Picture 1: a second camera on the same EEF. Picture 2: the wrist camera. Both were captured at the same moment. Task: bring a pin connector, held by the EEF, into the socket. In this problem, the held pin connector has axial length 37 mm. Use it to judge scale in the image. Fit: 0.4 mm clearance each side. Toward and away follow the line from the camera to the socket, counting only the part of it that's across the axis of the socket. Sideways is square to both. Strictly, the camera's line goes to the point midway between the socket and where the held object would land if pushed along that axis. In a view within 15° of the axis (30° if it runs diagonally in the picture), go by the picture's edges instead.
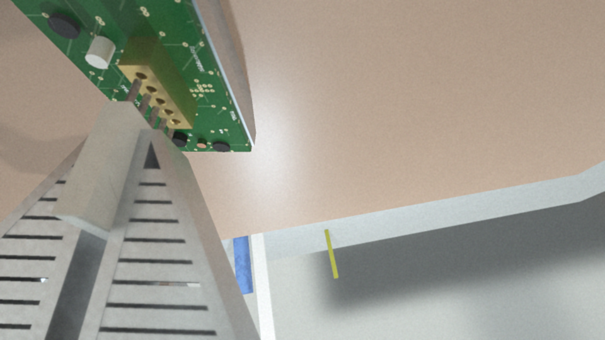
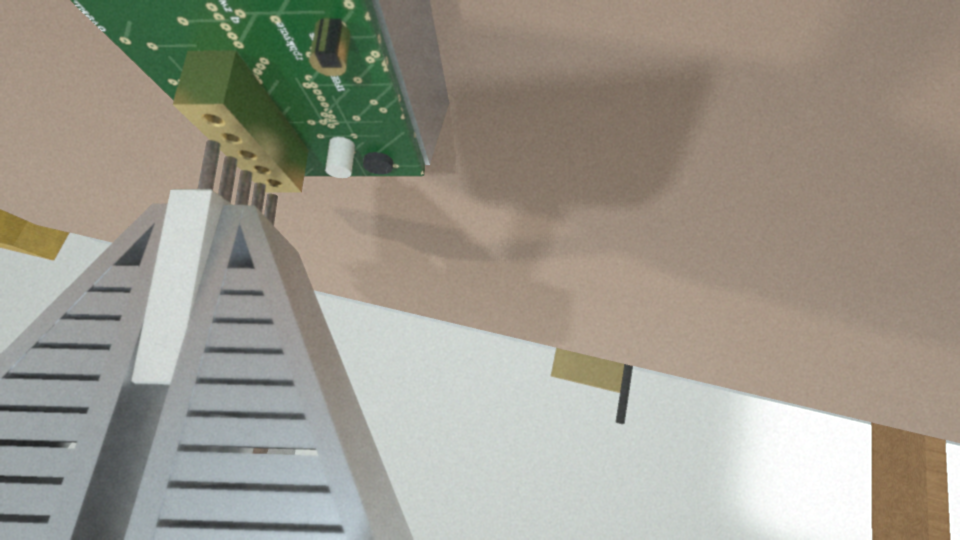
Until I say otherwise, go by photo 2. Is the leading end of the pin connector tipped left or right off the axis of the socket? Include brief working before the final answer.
Leading end at [246, 172]
10 mm back along its center line: [238, 225]
If it were straight, that would be at [235, 223]
The difference has a component of 2.5 px right
At about 6.6 px/mm, that's 2.5 / 6.6 = 0.4 mm
Its back end leans asin(0.4 / 10) = 2° that way, so its leading end points left
Final answer: Left
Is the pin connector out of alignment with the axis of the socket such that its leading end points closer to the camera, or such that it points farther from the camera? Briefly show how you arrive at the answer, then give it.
Leading end at [246, 172]
10 mm back along its center line: [238, 225]
If it were straight, that would be at [235, 223]
The difference has a component of 1.1 px farther from the camera
At about 2.01 px/mm, that's 1.1 / 2.01 = 0.5 mm
Its back end leans asin(0.5 / 10) = 3° that way, so its leading end points closer to the camera
Final answer: Closer
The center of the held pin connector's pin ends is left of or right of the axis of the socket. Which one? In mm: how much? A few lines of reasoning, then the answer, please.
Leading end at [246, 172], socket at [247, 155]
Gap along the axis ≈ 2.9 mm
Pushed straight in, it lands at [249, 158]
Its miss has a component of 2.9 px right
Scale that way ≈ 6.36 px/mm
Offset = 2.9 / 6.36 = 0.5 mm
Final answer: Right, 0.5 mm
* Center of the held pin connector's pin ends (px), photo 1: [156, 108]
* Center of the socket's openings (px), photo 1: [160, 101]
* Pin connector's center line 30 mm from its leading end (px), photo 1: [119, 207]
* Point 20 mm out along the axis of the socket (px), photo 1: [141, 163]
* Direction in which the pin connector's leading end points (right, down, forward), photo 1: [0.04, -0.87, 0.49]
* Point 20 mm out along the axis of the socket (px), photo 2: [224, 260]
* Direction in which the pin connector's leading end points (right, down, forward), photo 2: [0.02, -0.97, 0.25]
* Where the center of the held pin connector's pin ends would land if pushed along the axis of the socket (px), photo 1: [158, 99]
